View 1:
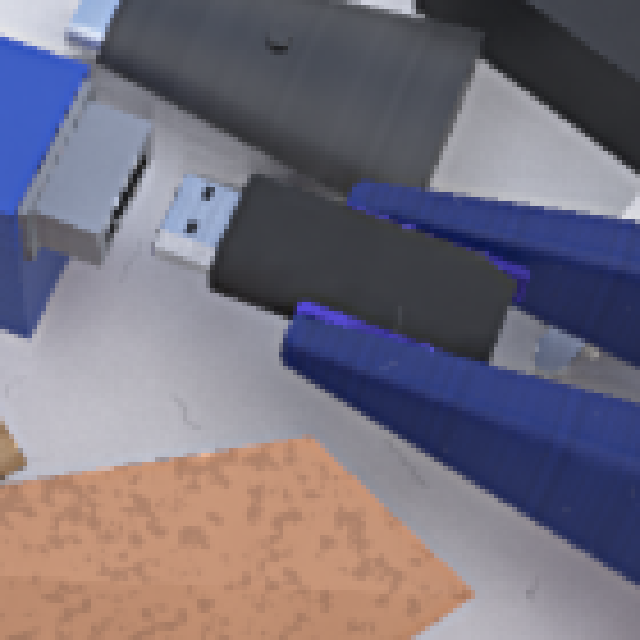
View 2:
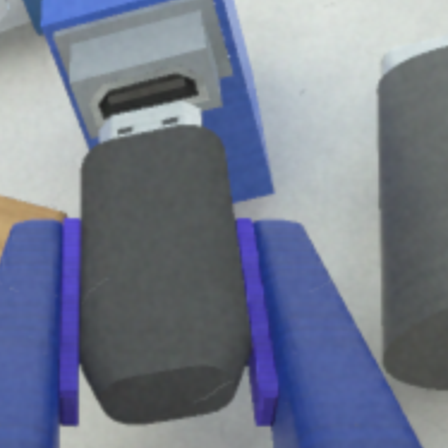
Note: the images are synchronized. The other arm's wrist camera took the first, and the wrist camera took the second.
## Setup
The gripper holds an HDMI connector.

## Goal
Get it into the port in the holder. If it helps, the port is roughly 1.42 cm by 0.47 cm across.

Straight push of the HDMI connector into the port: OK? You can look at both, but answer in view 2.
Not yet. Turn the HDMI connector 2° anticlockwise, as seen from its rear end. Then push it straight in.
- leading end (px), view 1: (171,208)
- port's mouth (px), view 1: (126,195)
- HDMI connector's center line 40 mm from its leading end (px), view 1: (435,305)
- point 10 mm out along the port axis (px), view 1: (191,218)
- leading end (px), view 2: (150,120)
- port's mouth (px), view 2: (146,94)
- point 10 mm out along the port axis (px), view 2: (149,136)
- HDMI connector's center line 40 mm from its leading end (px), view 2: (163,329)
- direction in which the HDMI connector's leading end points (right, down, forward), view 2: [0.00, -0.66, 0.75]
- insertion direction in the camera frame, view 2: [0.00, -0.66, 0.75]
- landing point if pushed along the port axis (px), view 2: (148,92)
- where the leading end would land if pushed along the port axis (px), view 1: (127,192)
